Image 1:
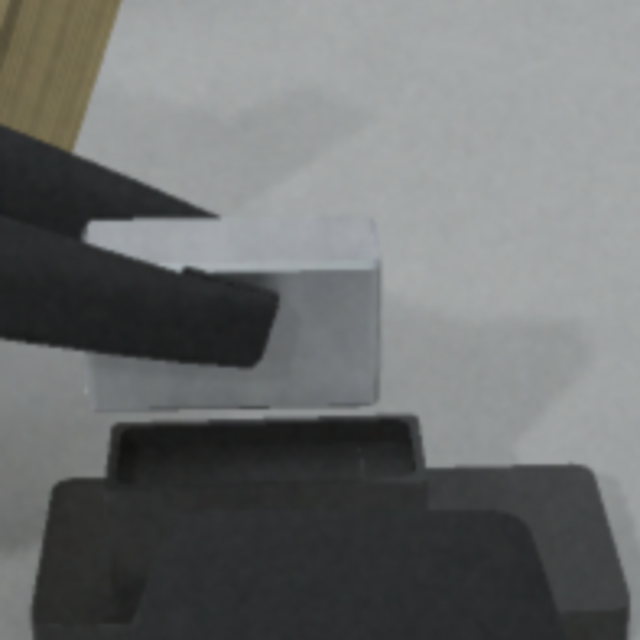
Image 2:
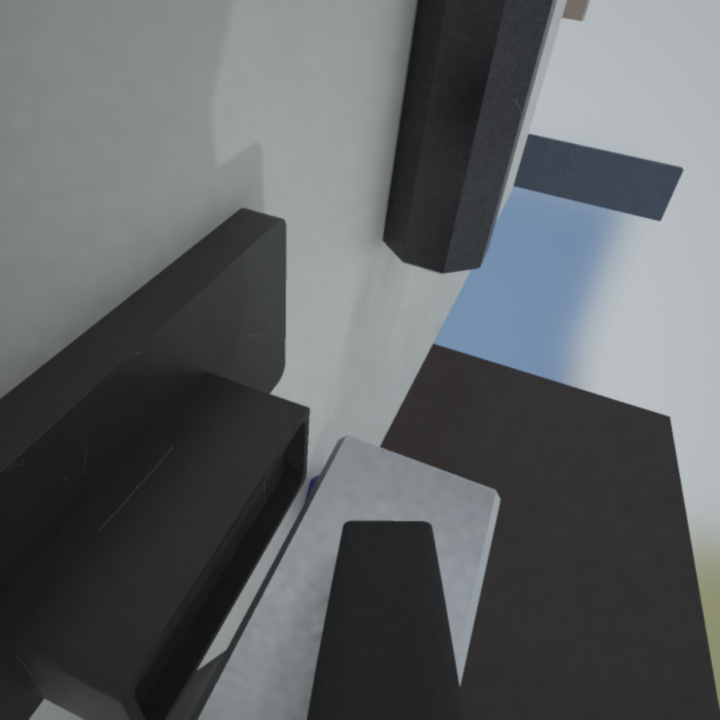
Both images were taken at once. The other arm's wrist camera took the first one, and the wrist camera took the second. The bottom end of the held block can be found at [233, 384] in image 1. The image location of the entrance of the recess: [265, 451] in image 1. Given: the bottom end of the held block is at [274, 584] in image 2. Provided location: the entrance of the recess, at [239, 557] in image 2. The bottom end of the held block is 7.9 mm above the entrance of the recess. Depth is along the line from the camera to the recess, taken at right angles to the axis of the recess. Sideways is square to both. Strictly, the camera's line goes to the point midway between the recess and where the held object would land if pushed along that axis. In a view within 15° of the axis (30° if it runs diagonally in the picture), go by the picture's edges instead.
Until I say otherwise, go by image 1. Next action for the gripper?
Move the held block 4.2 mm to the right and 6.3 mm nearer to the camera. Then slide it straight in.

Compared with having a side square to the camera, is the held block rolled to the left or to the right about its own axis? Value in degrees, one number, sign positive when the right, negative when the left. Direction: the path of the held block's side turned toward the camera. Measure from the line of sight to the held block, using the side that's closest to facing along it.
-1

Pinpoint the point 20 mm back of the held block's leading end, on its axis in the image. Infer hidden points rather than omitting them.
[230, 263]

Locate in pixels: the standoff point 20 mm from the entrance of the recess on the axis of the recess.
[260, 329]

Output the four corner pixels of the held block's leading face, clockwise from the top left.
[98, 363], [369, 358], [374, 406], [92, 411]

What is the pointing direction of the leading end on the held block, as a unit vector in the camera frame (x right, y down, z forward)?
[0.02, 0.88, 0.48]

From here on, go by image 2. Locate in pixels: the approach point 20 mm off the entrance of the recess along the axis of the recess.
[371, 613]

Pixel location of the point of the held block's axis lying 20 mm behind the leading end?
[425, 649]

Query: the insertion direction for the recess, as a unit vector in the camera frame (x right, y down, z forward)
[-0.93, -0.30, 0.21]

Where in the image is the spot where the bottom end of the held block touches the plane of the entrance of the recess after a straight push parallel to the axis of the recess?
[219, 560]

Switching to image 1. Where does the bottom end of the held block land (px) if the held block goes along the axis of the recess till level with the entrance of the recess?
[235, 430]

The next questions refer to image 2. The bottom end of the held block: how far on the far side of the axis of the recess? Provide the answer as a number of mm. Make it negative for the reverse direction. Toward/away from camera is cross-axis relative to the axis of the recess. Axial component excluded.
-7.5

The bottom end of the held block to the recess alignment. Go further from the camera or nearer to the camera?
Further
